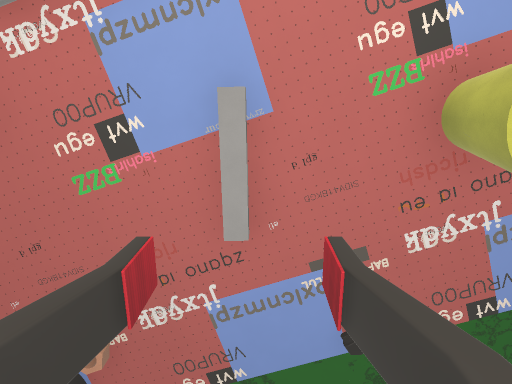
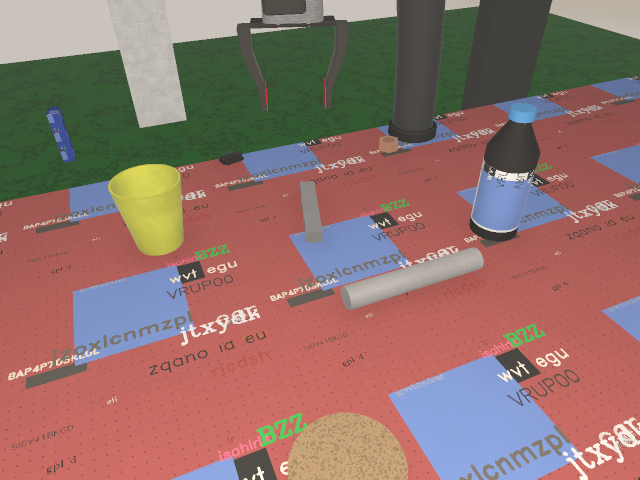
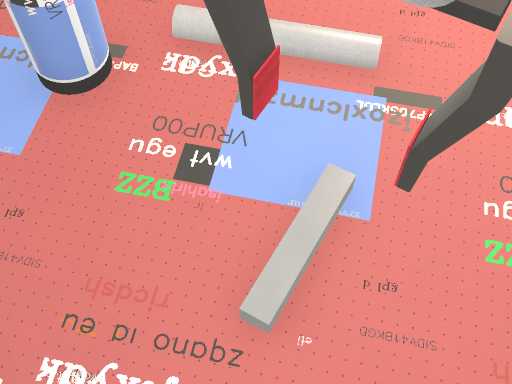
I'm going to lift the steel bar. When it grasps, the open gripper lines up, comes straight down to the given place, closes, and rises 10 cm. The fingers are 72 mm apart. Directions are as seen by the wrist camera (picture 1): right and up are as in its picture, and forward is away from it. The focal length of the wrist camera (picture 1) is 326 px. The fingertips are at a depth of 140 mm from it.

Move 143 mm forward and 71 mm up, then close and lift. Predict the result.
It's held firmly, and lifts cleanly.

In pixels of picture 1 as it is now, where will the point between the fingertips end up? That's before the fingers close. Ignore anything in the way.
(247, 144)

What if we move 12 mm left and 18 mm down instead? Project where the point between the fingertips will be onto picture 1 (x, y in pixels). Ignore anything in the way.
(211, 303)
